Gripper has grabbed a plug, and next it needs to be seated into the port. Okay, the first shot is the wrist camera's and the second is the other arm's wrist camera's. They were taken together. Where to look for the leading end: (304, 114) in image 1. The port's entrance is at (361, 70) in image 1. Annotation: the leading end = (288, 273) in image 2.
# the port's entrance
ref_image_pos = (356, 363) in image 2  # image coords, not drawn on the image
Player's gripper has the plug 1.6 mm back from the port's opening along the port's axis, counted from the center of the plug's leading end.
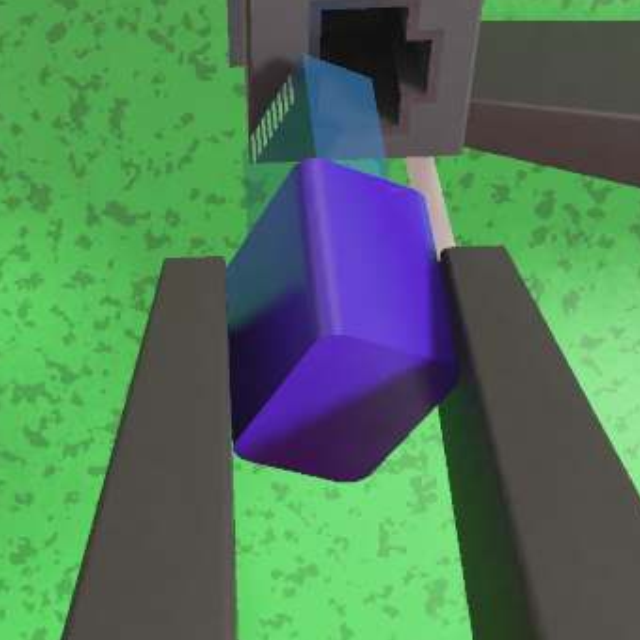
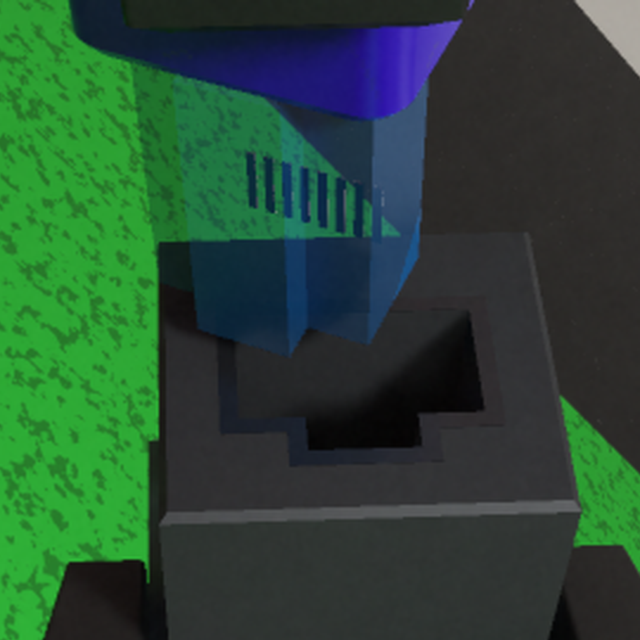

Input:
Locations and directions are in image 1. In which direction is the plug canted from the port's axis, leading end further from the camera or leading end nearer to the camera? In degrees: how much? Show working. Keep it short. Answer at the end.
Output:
If it were straight, the plug would be seen about 37° from end-on
It's seen about 40° from end-on
Its rear end leans 40 - 37 = 3° further from the camera, so its leading end points nearer to the camera
Final answer: 3° nearer
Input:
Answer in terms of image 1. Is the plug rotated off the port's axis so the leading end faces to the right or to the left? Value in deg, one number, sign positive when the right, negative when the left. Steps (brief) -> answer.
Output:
Leading end at (304, 114)
30 mm back along its center line: (339, 385)
If it were straight, that would be at (330, 374)
The difference has a component of 7.3 px to the right
At about 14.0 px/mm, that's 7.3 / 14.0 = 0.5 mm
Its rear end leans asin(0.5 / 30) = 1° that way, so its leading end points to the left
Final answer: -1
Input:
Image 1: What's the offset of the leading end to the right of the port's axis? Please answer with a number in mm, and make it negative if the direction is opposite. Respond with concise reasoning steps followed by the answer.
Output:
Leading end at (304, 114), port at (361, 70)
Gap along the axis ≈ 1.6 mm
Pushed straight in, it lands at (303, 103)
Its miss has a component of 61.6 px to the left
Scale that way ≈ 11.61 px/mm
Offset = 61.6 / 11.61 = 5.3 mm
Final answer: -5.3
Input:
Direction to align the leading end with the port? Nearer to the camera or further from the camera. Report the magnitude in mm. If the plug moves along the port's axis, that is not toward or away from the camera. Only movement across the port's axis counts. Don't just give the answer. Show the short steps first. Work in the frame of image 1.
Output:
Image 1: leading end at (304, 114), port at (361, 70)
Image 2: leading end at (288, 273), port at (356, 363)
Let g be the gap along the axis, d the offset away from image 1's camera, and s the offset to the right in image 1
s ≈ -5.3 mm
In image 1 it looks 2.8 mm out along the axis: 0.59 g + 0.81 d + 0.03 s = 2.8
In image 2 it looks 4.3 mm out along the axis: 0.71 g - 0.18 d - 0.68 s = 4.3
Solving: g = 1.6 mm, d = 2.5 mm
Final answer: 2.5 mm nearer
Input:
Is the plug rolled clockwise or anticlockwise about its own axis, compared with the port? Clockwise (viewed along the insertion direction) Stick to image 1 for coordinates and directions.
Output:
clockwise
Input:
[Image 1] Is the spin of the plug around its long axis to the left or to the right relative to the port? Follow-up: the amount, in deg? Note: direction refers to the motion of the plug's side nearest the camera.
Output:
27° right
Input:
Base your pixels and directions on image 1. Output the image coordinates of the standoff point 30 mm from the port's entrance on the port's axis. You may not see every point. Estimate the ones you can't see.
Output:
(400, 324)
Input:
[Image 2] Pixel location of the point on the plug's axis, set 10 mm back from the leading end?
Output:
(282, 109)
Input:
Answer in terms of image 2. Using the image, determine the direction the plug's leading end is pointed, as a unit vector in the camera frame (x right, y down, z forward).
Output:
[0.05, 0.51, 0.86]
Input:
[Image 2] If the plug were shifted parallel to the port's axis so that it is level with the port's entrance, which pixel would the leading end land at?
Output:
(288, 296)
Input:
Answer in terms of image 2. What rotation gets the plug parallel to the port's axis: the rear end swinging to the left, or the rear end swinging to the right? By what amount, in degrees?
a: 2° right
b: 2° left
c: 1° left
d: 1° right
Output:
a
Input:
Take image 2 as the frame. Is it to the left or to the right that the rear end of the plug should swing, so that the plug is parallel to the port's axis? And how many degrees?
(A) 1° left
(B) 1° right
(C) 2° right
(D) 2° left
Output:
C
